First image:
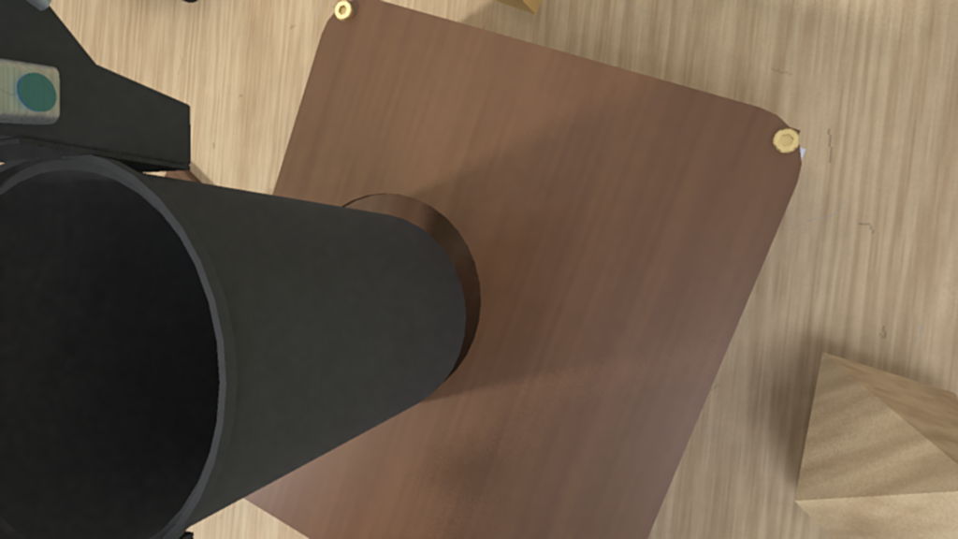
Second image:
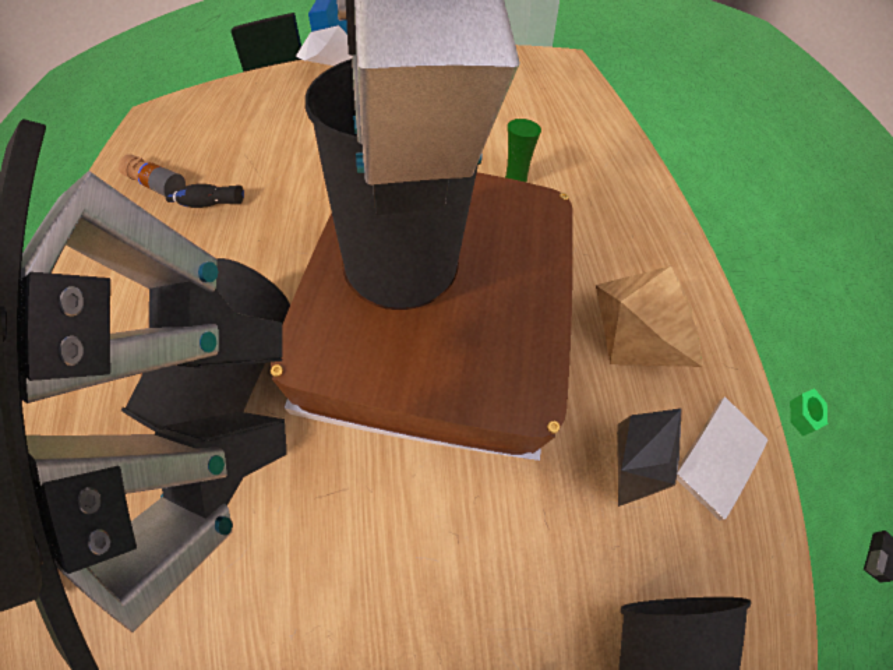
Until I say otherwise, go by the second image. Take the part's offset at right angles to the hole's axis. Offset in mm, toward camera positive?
3.9 mm

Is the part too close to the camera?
Yes.

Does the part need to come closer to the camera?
No.
